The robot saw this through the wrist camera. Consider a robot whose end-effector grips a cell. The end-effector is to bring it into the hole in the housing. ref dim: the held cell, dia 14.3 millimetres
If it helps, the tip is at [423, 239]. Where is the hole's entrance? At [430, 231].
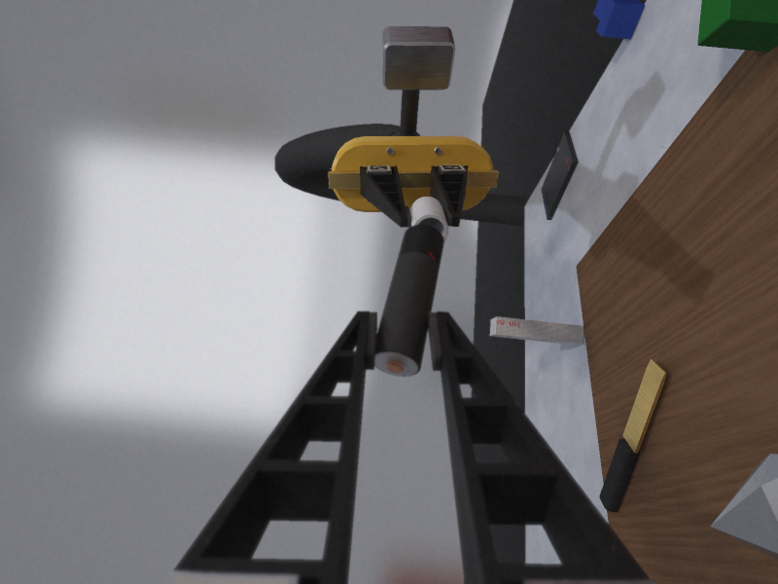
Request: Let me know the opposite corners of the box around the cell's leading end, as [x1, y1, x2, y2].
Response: [403, 223, 444, 253]
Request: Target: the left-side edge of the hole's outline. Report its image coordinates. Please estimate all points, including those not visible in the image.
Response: [415, 234]
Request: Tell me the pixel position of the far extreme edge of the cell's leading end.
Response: [428, 253]
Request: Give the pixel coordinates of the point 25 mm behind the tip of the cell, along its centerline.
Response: [411, 294]
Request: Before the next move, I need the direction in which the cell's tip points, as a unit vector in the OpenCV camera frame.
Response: [0.21, -0.77, 0.60]
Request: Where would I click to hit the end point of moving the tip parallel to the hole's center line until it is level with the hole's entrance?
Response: [416, 188]
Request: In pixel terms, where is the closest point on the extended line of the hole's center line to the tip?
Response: [442, 295]
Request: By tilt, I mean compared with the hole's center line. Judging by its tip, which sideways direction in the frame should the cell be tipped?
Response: Left
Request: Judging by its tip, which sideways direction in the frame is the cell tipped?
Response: Right
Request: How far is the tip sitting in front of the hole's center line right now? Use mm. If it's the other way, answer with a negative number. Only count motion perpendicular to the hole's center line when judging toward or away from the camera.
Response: 23.5
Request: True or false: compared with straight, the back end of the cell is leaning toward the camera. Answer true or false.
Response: false
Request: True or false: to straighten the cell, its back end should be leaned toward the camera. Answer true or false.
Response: true
